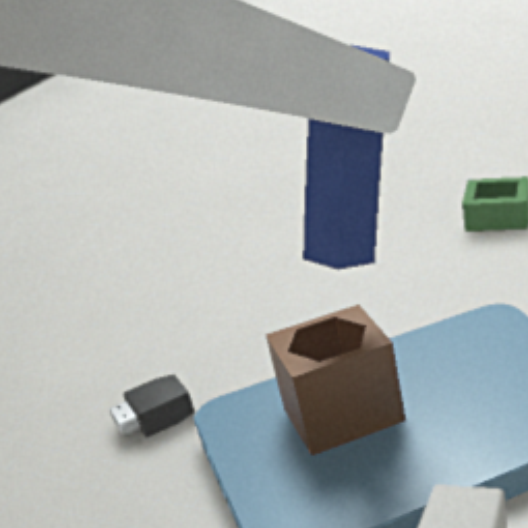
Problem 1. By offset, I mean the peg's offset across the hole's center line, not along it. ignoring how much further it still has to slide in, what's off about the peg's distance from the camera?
it's too far

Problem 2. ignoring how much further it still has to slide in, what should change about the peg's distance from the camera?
make it closer

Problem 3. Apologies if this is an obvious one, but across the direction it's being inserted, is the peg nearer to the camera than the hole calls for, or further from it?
further

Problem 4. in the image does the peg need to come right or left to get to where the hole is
left

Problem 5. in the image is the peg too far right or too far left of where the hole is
too far right

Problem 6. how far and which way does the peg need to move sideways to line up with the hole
8 mm left

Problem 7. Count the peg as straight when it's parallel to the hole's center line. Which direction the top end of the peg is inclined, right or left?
It is inclined to the right.

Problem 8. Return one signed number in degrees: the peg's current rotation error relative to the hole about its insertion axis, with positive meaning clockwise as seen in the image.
-8

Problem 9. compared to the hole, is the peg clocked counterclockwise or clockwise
counterclockwise

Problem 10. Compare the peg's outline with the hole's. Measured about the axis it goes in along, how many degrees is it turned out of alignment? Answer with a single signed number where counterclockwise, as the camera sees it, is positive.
+8 degrees
